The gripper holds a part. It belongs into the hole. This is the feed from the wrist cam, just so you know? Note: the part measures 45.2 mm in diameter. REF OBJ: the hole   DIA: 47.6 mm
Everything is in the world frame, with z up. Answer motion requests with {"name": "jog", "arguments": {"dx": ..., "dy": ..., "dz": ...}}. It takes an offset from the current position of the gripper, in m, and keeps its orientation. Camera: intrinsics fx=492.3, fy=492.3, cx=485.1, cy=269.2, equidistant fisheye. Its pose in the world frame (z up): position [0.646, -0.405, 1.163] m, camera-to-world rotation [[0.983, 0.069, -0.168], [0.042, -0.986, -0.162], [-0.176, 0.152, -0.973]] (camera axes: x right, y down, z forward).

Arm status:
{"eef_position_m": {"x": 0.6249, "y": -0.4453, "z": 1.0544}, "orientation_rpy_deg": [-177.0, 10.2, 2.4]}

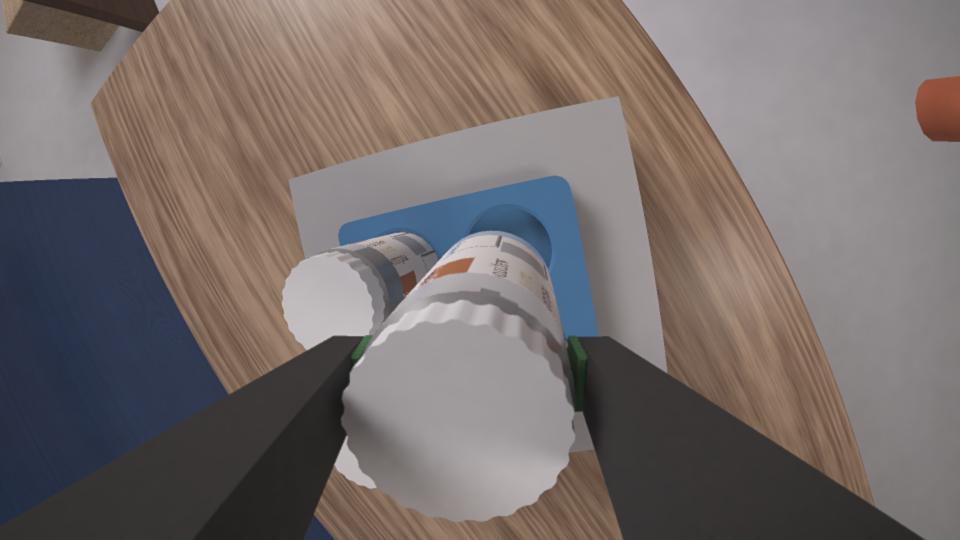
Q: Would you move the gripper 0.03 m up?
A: {"name": "jog", "arguments": {"dx": 0.0000, "dy": 0.0000, "dz": 0.0300}}
